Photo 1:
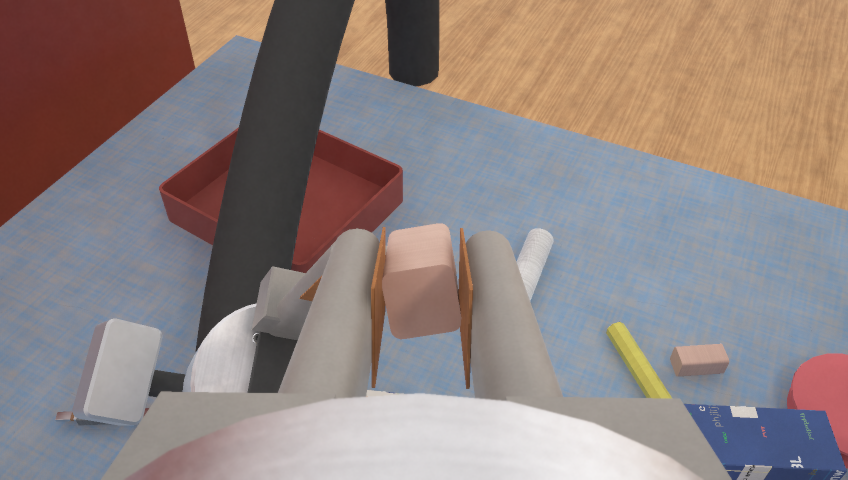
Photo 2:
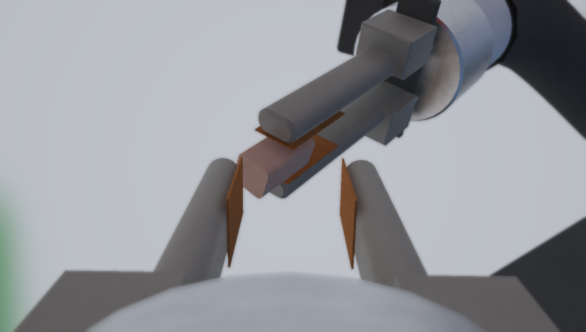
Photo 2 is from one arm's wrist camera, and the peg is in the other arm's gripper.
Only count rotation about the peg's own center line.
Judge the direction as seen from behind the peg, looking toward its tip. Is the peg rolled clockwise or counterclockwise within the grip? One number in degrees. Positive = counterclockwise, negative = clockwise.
10
